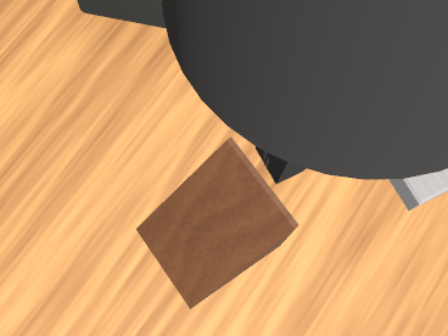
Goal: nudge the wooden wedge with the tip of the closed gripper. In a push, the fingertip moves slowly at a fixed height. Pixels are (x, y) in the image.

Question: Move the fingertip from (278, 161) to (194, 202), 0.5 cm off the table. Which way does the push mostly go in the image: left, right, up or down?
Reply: left

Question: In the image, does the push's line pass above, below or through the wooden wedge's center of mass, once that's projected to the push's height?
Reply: Above it

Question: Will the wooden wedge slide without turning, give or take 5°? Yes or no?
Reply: No
